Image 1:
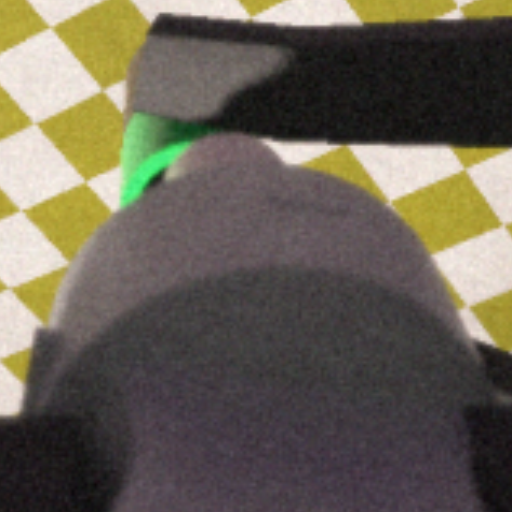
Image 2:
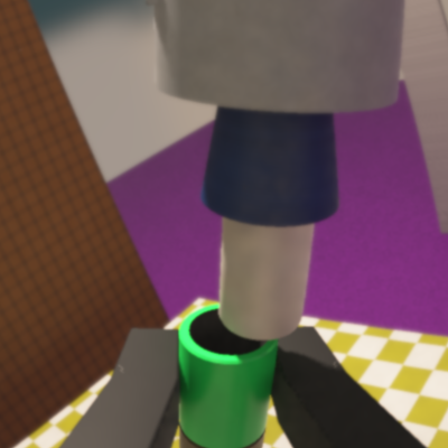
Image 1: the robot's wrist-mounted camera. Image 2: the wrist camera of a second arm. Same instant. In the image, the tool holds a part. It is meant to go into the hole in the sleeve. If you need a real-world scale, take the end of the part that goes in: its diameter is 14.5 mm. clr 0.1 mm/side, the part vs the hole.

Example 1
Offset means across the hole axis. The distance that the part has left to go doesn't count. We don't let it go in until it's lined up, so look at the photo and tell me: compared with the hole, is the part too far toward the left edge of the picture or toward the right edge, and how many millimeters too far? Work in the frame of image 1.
Toward the right edge, 3.5 mm
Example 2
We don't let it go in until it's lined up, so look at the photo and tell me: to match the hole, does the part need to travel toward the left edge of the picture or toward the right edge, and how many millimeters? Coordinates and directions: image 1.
Toward the left edge, 3.5 mm
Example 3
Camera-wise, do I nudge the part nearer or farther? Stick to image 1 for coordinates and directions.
farther
